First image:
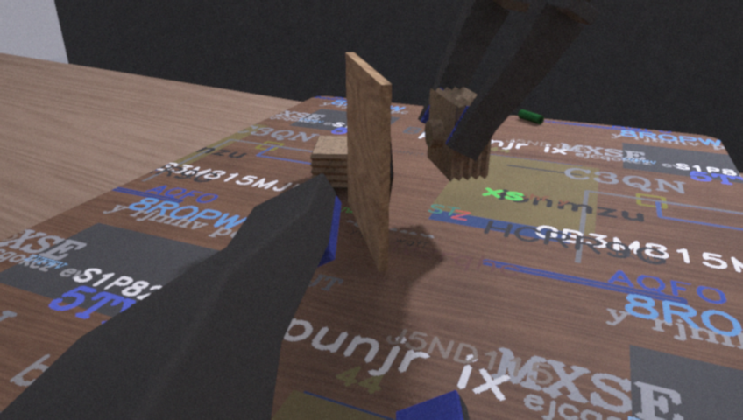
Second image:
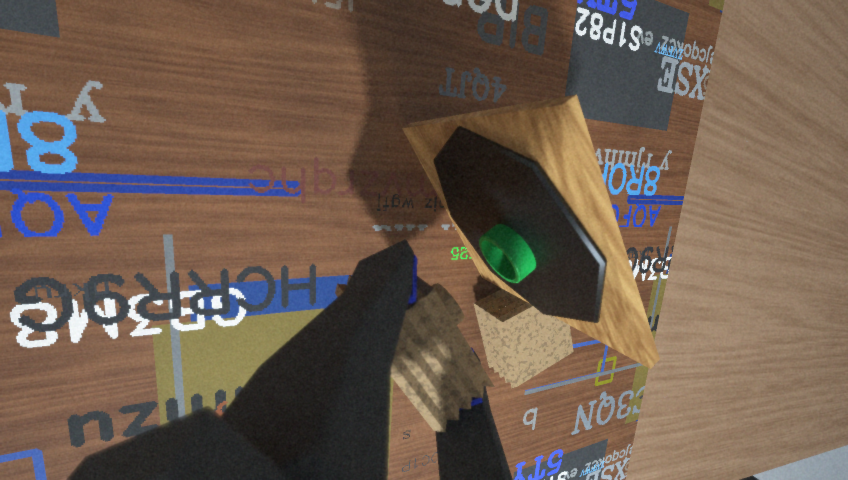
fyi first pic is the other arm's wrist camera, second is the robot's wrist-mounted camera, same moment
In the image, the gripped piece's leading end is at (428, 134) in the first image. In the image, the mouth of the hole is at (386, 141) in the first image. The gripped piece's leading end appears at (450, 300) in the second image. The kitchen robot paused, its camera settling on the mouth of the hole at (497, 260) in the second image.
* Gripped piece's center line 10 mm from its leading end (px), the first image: (447, 133)
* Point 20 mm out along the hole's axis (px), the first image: (424, 138)
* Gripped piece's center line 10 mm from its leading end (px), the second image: (424, 321)
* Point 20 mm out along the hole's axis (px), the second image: (451, 298)
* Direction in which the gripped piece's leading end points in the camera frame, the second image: [0.78, -0.58, 0.23]
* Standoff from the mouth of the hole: 21.4 mm
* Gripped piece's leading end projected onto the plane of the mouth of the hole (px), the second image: (501, 259)
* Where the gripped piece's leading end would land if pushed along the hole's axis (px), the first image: (387, 136)
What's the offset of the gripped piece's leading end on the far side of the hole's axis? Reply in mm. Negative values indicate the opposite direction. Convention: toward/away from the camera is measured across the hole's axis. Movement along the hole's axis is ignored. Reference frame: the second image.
-3.2
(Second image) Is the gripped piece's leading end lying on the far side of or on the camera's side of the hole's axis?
Camera's side
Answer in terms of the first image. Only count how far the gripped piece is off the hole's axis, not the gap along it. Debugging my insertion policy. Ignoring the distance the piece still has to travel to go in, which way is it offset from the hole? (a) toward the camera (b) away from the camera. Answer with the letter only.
a
